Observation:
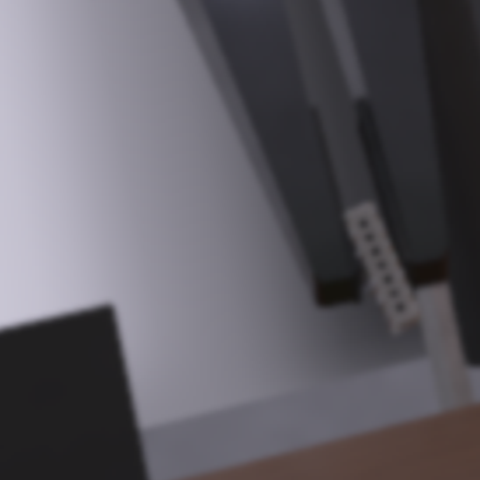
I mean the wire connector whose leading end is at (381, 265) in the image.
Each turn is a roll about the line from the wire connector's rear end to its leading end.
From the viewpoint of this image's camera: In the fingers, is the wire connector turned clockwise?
no
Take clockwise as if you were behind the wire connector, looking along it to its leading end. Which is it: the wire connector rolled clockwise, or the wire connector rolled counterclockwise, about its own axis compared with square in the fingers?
clockwise
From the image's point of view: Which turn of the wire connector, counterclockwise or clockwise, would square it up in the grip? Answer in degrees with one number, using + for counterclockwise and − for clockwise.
-12
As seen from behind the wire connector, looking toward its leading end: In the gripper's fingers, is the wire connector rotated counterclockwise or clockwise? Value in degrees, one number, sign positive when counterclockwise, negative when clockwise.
-12
